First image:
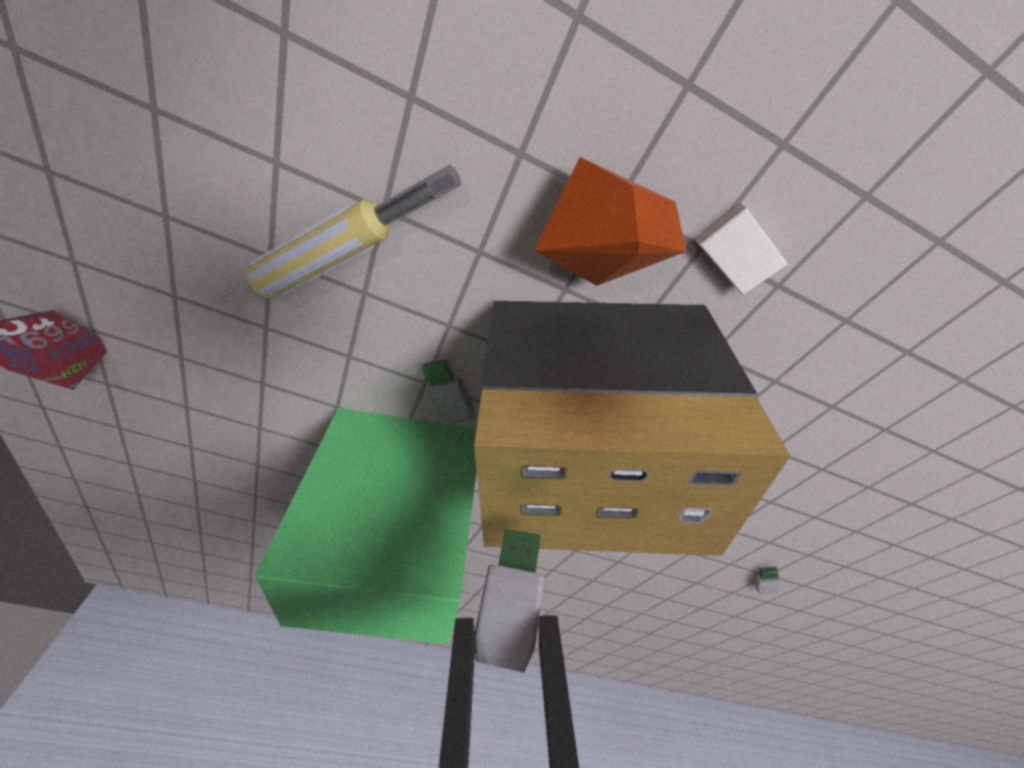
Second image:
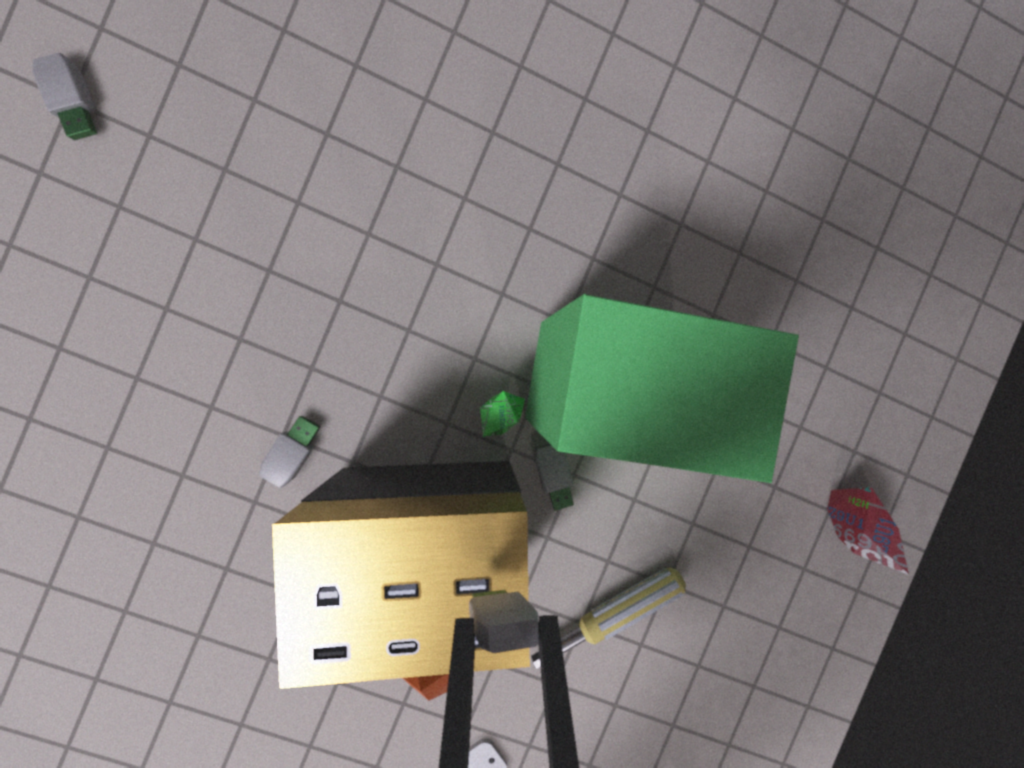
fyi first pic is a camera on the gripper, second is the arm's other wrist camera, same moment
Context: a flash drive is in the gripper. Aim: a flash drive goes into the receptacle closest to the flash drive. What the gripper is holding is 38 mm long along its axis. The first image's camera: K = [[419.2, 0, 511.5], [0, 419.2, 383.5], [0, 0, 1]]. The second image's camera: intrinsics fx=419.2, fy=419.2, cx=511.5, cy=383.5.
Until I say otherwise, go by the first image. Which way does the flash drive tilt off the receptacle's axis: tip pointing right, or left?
Right
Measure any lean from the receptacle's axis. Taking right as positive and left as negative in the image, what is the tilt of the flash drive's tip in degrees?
8.8°
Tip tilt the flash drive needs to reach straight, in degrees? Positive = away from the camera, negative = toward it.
+14.1°
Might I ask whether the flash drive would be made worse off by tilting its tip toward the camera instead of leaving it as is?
Yes
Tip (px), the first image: (523, 533)
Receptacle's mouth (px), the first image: (540, 510)
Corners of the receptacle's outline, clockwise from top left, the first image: (522, 505), (559, 506), (558, 514), (522, 513)
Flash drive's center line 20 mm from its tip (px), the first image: (511, 599)
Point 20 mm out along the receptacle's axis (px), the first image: (541, 567)
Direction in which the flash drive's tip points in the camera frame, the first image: [0.19, -0.81, 0.55]
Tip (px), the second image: (489, 598)
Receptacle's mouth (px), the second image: (472, 586)
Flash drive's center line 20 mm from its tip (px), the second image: (500, 615)
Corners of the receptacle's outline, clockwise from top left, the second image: (455, 580), (489, 578), (489, 592), (455, 594)
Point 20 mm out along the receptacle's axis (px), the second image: (472, 618)
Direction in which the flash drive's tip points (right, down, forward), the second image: [-0.23, 0.21, 0.95]
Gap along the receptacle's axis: 8.8 mm
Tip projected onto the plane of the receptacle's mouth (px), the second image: (488, 585)
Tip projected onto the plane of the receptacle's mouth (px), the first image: (523, 509)
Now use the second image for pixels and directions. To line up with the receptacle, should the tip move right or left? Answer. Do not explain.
Left
